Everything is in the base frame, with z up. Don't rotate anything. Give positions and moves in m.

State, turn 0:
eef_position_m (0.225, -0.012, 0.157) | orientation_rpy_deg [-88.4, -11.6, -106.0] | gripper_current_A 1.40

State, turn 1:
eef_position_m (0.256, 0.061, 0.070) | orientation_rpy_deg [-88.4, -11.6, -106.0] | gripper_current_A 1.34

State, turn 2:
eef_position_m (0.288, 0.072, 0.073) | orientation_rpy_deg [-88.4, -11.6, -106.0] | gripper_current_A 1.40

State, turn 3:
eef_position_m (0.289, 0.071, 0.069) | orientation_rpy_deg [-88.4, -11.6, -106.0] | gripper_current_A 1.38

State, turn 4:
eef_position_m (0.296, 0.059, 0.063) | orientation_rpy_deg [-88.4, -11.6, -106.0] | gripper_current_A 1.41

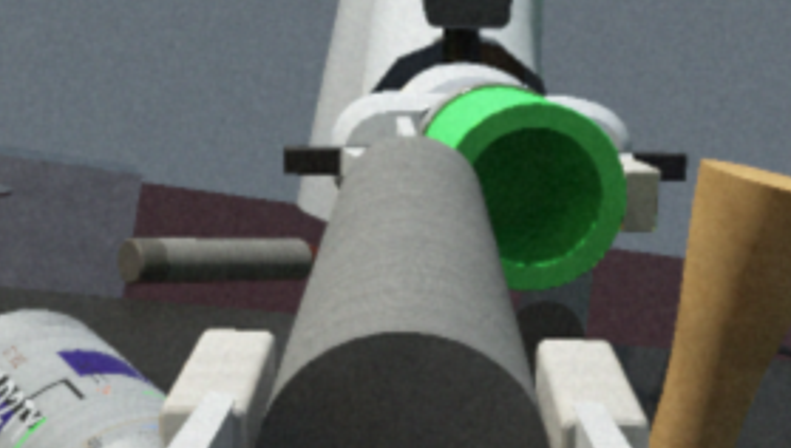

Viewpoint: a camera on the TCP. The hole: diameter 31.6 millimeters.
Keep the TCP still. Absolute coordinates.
(0.296, 0.059, 0.063)
